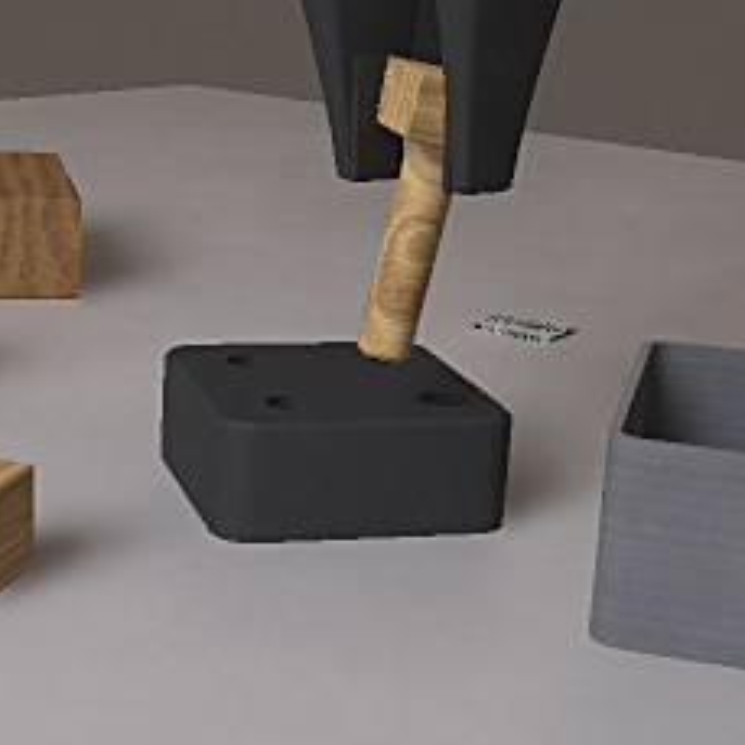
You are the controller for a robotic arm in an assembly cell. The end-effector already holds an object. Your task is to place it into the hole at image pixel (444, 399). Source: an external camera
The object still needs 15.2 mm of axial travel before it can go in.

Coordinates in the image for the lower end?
(381, 355)
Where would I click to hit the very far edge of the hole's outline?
(444, 392)
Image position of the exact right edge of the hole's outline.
(471, 401)
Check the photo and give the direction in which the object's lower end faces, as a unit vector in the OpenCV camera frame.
[-0.23, 0.94, 0.25]
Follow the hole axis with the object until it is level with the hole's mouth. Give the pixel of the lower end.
(377, 414)
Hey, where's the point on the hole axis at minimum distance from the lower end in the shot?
(449, 342)
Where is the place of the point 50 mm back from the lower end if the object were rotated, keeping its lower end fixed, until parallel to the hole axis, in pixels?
(395, 153)
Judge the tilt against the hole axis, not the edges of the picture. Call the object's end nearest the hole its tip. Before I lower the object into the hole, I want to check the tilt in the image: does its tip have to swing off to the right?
Yes
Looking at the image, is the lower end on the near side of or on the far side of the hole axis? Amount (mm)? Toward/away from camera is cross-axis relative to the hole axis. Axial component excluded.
Unclear from this view: probably between 22.0 mm to the near side and 9.0 mm to the near side. I'd look again from closer, or from another side.
